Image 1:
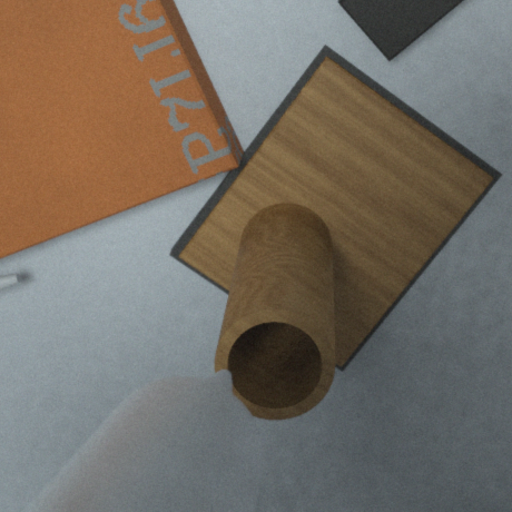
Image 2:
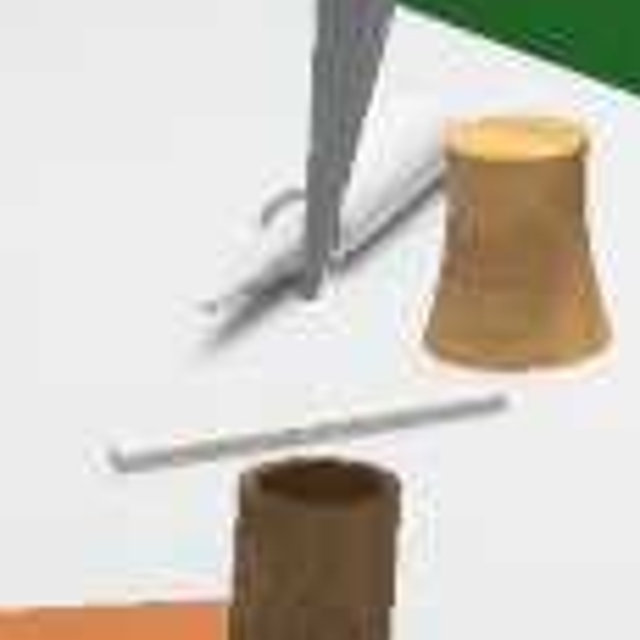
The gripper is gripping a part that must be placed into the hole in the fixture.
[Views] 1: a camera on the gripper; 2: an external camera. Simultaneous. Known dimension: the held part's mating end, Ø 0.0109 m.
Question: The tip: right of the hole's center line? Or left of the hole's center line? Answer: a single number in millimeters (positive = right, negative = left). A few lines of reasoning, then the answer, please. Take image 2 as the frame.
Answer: Tip at [308, 299], hole at [320, 482]
Gap along the axis ≈ 20.6 mm
Pushed straight in, it lands at [298, 455]
Its miss has a component of 23.7 px left
Scale that way ≈ 8.17 px/mm
Offset = 23.7 / 8.17 = 2.9 mm
So: -2.9
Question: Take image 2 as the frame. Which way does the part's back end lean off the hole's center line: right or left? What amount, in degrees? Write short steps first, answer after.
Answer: Tip at [308, 299]
30 mm back along its center line: [346, 64]
If it were straight, that would be at [324, 69]
The difference has a component of 21.4 px right
At about 8.19 px/mm, that's 21.4 / 8.19 = 2.6 mm
Its back end leans asin(2.6 / 30) = 5° that way, so its tip points left
So: 5 degrees right
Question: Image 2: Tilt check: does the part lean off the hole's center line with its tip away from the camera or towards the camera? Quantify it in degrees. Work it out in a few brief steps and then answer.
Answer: If it were straight, the part would be seen about 73° from end-on
It's seen about 87° from end-on
Its back end leans 87 - 73 = 14° away from the camera, so its tip points towards the camera
So: 14 degrees towards
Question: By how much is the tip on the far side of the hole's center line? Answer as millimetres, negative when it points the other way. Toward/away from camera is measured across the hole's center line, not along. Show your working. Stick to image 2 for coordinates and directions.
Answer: Image 2: tip at [308, 299], hole at [320, 482]
Image 1: tip at [224, 376], hole at [274, 365]
Let g be the gap along the axis, d the offset away from image 2's camera, and s the offset to the right in image 2
s ≈ -2.9 mm
In image 2 it looks 22.8 mm out along the axis: 0.94 g + 0.34 d = 22.8
In image 1 it looks 2.3 mm out along the axis: 0.43 g - 0.8 d - 0.42 s = 2.3
Solving: g = 20.7 mm, d = 9.8 mm
So: 9.8
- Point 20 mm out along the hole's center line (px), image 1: [269, 425]
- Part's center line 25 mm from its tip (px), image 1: [203, 417]
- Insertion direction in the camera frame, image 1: [0.00, -0.27, 0.96]
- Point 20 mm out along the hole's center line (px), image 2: [330, 329]
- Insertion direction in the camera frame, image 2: [-0.11, 0.97, 0.19]
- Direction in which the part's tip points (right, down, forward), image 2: [-0.14, 0.99, -0.07]
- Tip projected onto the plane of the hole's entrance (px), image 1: [235, 320]
